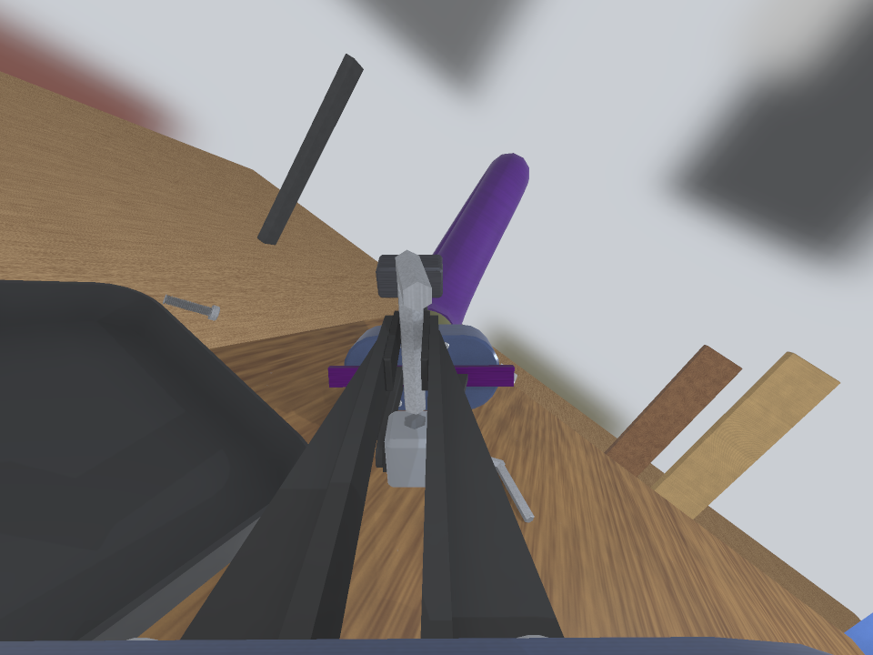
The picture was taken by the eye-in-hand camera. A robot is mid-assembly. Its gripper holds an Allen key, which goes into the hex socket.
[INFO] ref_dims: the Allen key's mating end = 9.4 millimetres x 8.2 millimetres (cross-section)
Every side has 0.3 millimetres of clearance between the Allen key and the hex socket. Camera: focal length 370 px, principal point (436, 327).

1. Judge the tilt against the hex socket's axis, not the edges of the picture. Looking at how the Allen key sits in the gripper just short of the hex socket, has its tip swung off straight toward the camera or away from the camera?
Its tip has swung 4° away from the camera.
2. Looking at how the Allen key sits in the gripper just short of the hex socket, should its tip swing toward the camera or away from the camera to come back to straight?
Its tip should swing 4° toward the camera.
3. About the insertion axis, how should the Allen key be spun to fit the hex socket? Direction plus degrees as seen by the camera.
CW 10°
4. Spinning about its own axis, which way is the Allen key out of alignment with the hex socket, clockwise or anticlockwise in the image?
It's out anticlockwise.
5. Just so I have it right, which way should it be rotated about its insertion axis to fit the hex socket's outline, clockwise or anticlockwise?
Clockwise
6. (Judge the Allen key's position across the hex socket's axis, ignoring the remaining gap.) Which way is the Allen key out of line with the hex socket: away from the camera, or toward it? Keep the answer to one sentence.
It is out of line away from the camera.
